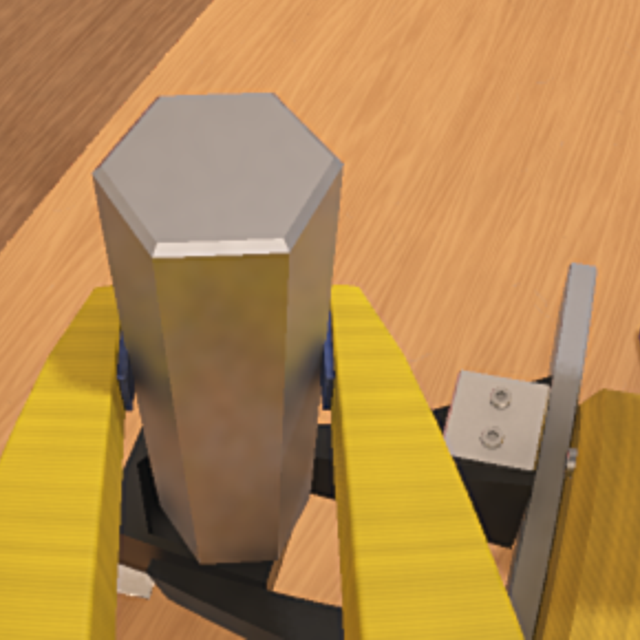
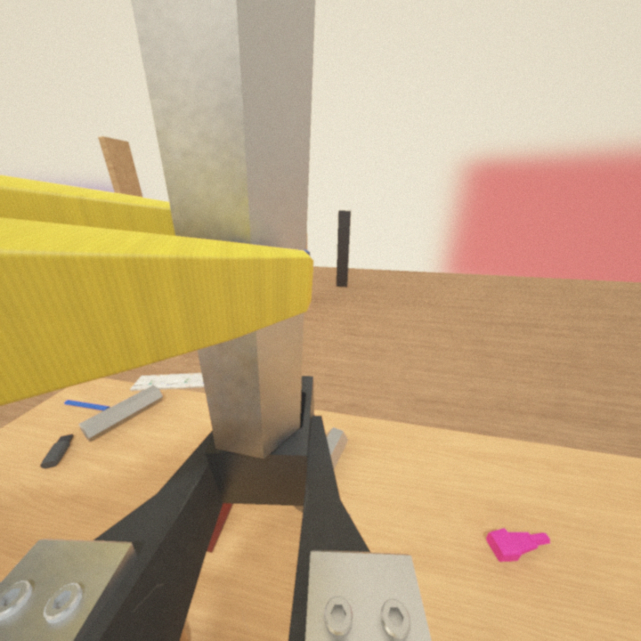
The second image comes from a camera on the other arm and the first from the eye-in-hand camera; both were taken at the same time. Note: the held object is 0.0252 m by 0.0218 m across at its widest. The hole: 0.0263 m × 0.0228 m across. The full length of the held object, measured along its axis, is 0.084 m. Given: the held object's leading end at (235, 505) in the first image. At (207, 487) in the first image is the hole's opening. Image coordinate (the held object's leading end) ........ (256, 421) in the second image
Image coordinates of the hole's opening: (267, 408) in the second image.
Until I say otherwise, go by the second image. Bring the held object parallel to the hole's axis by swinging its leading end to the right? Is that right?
Yes
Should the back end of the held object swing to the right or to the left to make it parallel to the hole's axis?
Left
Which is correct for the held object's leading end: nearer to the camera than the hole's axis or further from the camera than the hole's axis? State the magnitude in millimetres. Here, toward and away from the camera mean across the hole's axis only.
Nearer, 5 mm
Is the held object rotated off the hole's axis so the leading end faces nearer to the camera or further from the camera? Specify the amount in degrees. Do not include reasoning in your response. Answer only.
Nearer, 1 degree
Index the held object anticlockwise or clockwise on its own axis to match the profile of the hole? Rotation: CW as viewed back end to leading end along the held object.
Clockwise
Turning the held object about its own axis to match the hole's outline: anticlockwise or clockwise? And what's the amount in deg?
Clockwise, 22 degrees
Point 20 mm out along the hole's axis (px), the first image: (202, 444)
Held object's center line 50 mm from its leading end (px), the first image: (226, 350)
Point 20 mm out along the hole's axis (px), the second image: (259, 355)
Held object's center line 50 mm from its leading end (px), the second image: (243, 242)
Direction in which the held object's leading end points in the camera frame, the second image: [-0.06, 0.88, 0.47]
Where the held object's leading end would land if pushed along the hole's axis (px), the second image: (256, 423)
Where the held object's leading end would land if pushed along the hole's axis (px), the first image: (235, 506)
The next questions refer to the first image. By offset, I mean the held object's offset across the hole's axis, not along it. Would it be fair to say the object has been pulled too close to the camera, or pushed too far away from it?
pulled
